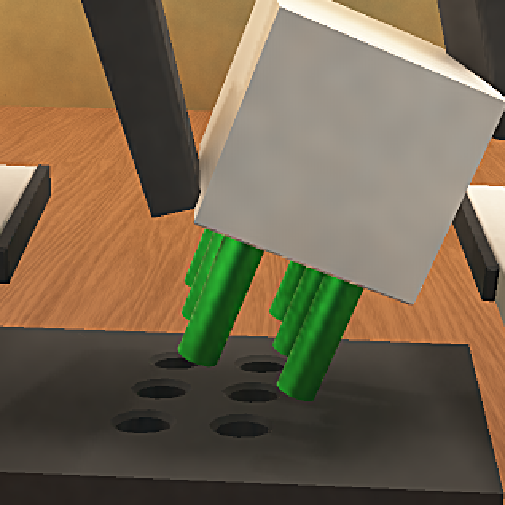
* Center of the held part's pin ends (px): [245, 335]

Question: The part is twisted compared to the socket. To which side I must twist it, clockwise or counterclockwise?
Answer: Clockwise

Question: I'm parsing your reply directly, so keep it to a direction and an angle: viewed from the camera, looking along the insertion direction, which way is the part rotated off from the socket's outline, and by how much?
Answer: counterclockwise 8°
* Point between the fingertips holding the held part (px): [341, 163]
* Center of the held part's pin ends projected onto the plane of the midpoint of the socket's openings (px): [244, 406]
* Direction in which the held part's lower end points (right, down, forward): [-0.39, 0.88, 0.28]

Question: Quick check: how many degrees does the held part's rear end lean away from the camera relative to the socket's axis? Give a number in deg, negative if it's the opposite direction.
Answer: -5

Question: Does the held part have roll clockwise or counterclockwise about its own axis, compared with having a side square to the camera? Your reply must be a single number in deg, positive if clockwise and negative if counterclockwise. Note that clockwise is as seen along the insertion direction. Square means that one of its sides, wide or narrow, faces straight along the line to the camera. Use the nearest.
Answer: -9
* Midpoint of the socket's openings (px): [207, 390]

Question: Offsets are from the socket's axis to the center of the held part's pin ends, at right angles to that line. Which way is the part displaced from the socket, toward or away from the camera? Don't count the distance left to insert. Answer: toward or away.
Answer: toward
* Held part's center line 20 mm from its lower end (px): [307, 188]

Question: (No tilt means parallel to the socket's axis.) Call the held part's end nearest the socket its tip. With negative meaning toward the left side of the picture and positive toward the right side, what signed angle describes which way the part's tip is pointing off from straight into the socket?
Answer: -21°

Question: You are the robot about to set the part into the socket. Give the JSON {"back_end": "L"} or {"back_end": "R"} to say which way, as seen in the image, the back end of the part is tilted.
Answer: {"back_end": "R"}
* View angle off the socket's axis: 71 deg
